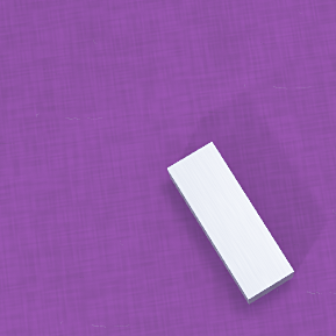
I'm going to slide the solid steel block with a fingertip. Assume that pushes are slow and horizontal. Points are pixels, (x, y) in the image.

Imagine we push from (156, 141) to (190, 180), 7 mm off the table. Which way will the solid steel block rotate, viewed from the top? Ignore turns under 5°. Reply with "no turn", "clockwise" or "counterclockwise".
no turn
